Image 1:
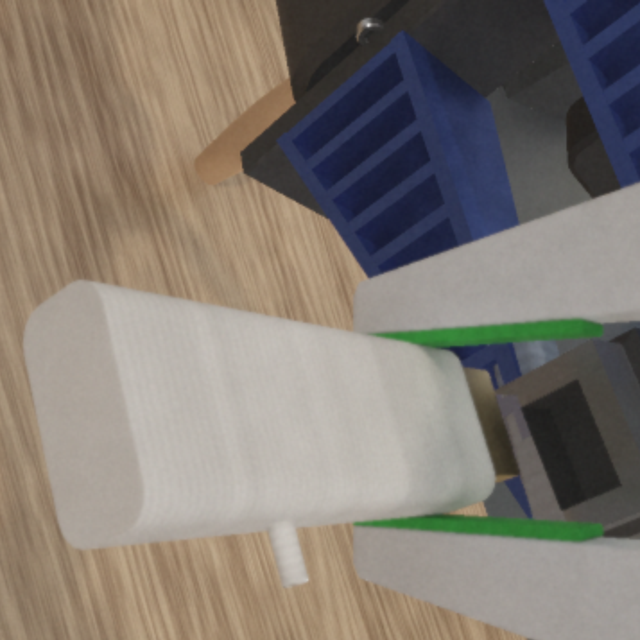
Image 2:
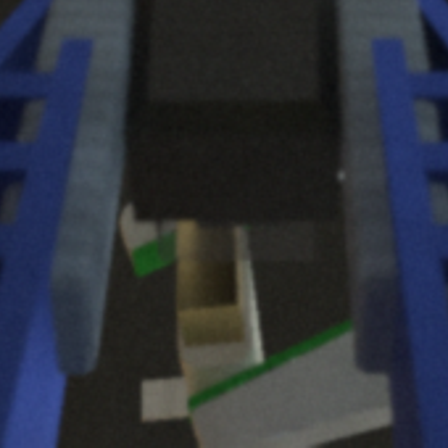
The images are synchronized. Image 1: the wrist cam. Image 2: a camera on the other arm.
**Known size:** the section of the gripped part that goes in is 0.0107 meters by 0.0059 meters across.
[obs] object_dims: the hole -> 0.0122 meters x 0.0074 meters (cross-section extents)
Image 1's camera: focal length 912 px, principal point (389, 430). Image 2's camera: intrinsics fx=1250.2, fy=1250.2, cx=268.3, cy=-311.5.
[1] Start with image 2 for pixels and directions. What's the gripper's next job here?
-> Tilt the gripped part's back end 3.3 degrees left, pivoting on its tip. Turn it 3.7 degrees counterclockwise, as seen from its back end. Move the gripped part 3.3 mm right and 2.8 mm away from the camera. Then push it straight in.
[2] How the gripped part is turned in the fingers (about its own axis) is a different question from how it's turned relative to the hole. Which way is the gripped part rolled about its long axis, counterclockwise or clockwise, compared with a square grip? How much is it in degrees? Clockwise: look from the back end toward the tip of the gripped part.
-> Counterclockwise, 19.9 degrees
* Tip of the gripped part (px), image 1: (480, 432)
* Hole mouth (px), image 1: (569, 445)
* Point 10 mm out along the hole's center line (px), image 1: (524, 447)
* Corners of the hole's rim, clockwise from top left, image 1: (520, 407), (577, 378), (621, 485), (561, 511)
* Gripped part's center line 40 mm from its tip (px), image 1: (175, 418)
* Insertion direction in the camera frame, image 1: [0.60, -0.01, 0.80]
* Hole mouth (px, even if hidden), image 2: (238, 164)
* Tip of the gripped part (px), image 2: (207, 255)
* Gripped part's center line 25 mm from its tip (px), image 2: (226, 367)
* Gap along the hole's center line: 11.6 mm
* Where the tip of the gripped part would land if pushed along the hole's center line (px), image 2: (203, 194)
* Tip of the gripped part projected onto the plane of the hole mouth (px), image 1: (534, 431)
